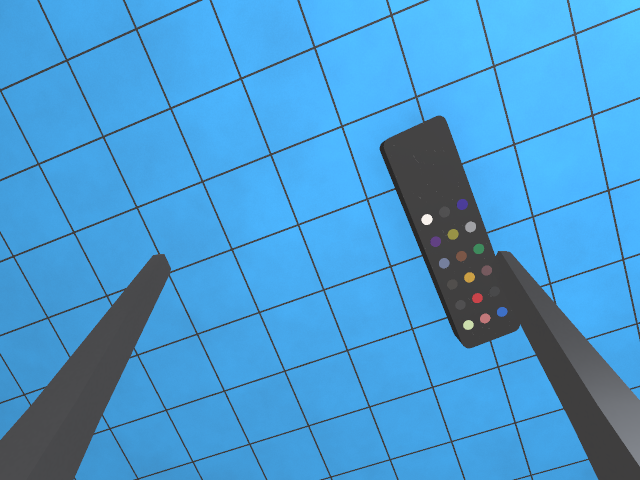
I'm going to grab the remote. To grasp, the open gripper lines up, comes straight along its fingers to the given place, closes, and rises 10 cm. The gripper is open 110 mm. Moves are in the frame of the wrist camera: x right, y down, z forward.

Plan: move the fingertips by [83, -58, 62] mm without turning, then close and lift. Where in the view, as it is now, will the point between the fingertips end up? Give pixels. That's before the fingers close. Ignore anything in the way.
[482, 143]

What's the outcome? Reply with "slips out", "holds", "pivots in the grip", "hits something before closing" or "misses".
misses
